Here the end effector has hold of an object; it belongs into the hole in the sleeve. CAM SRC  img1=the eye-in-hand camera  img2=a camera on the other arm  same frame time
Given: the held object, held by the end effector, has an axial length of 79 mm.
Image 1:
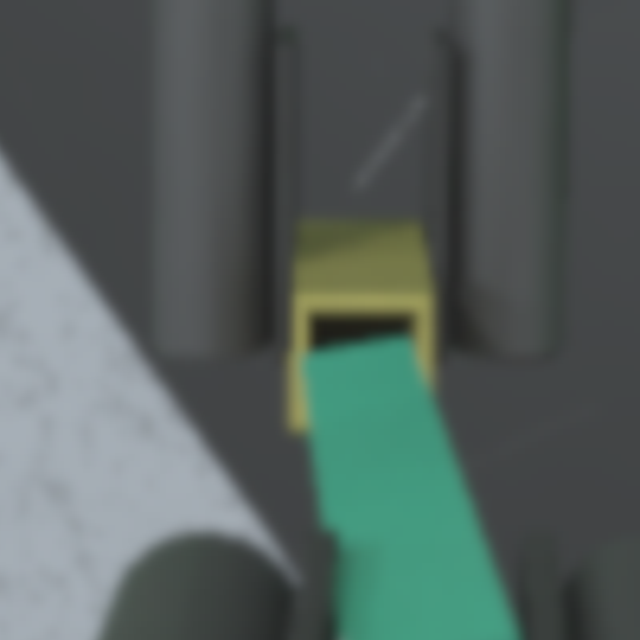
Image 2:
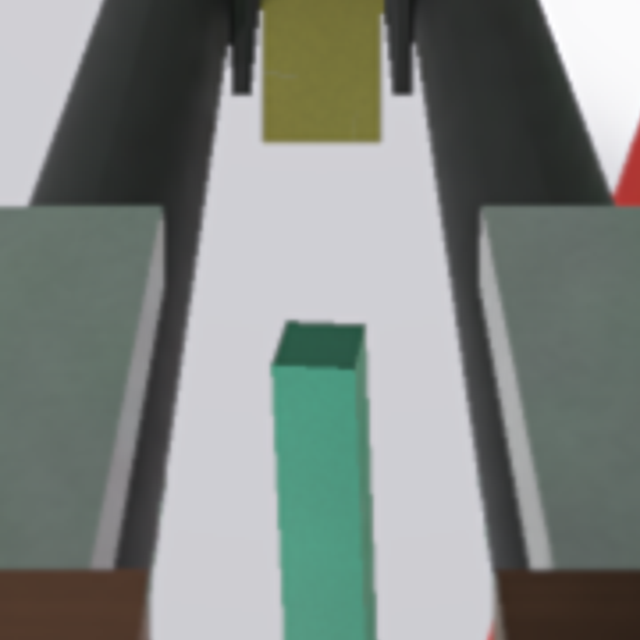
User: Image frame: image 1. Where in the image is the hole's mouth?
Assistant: x=362, y=363

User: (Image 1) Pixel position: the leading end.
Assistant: x=363, y=400

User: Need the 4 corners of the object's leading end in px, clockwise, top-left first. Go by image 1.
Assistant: x=298, y=355, x=410, y=337, x=427, y=445, x=316, y=464

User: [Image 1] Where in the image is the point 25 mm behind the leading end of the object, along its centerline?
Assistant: x=382, y=477

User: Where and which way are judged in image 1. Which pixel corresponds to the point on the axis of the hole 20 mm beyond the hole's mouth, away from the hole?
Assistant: x=365, y=418

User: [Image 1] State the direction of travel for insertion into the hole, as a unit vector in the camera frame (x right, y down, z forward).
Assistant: [-0.04, -0.15, 0.99]

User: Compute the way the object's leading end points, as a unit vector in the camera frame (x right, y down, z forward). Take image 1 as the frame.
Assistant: [-0.08, -0.13, 0.99]

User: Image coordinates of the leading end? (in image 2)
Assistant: x=319, y=344

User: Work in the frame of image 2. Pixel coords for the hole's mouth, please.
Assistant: x=321, y=120

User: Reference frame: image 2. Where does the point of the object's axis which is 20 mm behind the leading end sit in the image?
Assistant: x=326, y=523

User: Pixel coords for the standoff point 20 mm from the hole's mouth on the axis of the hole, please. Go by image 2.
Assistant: x=321, y=304

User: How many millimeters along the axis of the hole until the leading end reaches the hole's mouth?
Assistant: 23.2 mm

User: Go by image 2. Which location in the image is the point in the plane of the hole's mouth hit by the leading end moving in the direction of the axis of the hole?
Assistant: x=319, y=129

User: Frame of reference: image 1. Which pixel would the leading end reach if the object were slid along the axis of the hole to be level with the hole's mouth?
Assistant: x=359, y=338

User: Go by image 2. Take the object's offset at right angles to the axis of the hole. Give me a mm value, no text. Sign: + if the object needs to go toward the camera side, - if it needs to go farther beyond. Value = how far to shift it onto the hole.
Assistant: -2.1

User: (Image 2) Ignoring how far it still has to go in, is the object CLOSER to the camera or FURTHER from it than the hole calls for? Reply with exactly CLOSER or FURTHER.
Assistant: CLOSER

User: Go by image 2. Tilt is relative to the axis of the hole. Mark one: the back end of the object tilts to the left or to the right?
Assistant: right

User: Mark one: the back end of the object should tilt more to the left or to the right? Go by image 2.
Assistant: left

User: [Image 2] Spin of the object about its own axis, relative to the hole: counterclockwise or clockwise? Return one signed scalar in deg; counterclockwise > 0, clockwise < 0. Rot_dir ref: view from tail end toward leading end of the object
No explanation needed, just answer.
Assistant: 9

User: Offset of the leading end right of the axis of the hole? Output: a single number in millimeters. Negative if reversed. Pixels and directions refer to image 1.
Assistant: -0.2

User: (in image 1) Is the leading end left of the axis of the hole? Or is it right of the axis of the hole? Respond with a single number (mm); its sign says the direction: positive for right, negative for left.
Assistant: -0.2
